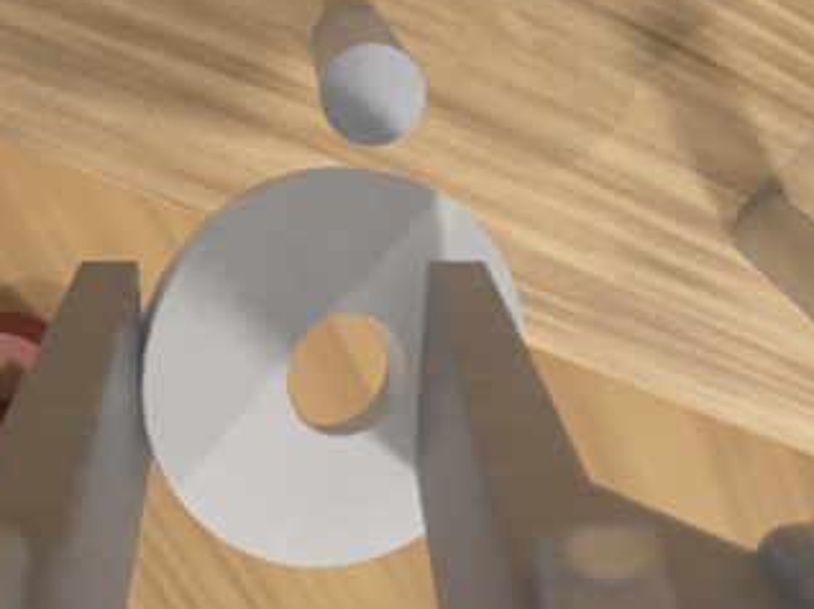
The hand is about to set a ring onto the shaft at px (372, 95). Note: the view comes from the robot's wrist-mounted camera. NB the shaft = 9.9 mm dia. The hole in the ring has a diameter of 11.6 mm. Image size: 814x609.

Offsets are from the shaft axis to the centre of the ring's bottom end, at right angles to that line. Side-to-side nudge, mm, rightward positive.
8.5 mm
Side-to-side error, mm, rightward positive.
-8.5 mm
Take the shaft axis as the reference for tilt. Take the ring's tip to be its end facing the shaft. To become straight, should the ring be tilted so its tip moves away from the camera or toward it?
It should be tilted so its tip moves toward the camera.
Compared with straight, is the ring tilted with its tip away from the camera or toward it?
It's tilted with its tip away from the camera.
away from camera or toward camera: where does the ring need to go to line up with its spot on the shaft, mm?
toward camera, 23.2 mm
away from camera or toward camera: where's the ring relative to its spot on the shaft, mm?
away from camera, 23.2 mm
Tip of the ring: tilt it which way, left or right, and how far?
21° to the right
